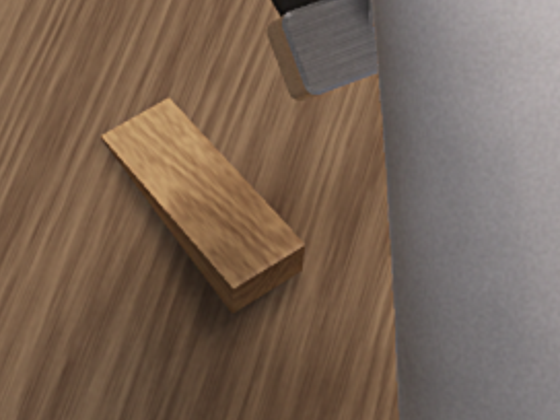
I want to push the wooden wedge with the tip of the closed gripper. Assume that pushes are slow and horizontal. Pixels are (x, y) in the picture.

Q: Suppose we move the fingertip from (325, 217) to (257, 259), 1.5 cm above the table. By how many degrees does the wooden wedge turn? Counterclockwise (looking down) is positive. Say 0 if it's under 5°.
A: -22
